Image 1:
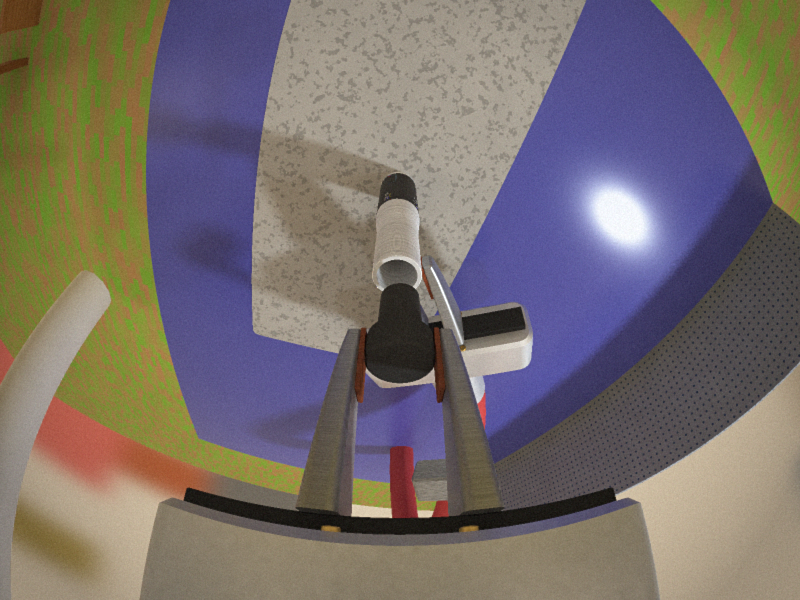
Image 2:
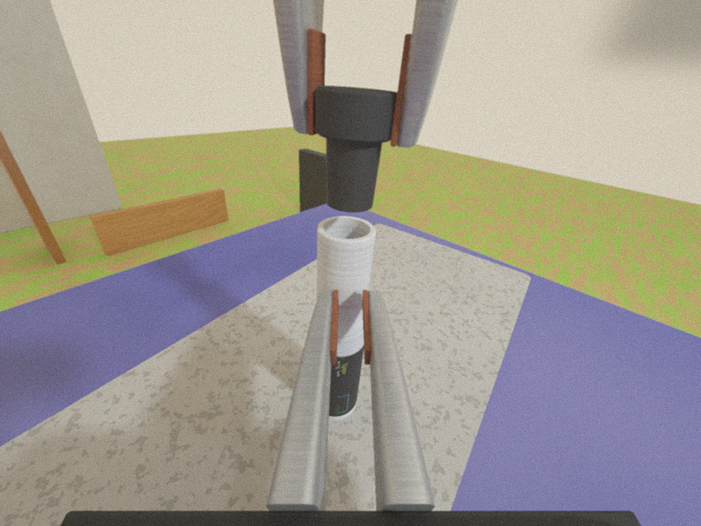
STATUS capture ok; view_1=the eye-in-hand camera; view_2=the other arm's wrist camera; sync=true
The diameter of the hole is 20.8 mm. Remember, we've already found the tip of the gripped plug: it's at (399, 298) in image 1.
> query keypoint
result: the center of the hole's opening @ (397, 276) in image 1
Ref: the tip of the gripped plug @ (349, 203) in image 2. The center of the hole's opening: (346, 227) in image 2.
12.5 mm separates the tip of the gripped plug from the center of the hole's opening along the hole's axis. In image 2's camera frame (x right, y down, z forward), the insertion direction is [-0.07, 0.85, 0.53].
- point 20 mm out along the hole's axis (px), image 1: (396, 303)
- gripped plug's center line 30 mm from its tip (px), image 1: (399, 346)
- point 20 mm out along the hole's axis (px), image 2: (350, 181)
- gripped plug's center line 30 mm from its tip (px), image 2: (355, 121)
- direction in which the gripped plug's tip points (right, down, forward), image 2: [-0.07, 0.85, 0.53]
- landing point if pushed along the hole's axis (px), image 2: (347, 231)
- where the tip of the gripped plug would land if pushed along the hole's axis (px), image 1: (399, 282)

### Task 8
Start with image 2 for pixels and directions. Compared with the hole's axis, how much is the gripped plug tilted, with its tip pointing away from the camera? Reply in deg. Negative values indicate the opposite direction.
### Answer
0.0

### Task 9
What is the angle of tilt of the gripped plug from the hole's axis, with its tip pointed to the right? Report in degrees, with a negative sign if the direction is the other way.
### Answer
0.0

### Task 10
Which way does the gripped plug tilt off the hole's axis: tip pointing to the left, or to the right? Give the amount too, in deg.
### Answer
0.0°

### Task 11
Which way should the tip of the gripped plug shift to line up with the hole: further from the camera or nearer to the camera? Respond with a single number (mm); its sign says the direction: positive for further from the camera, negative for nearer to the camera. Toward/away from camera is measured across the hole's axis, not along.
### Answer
+3.8

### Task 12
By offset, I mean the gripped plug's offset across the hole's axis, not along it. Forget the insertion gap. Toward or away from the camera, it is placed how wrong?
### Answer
Too much toward the camera
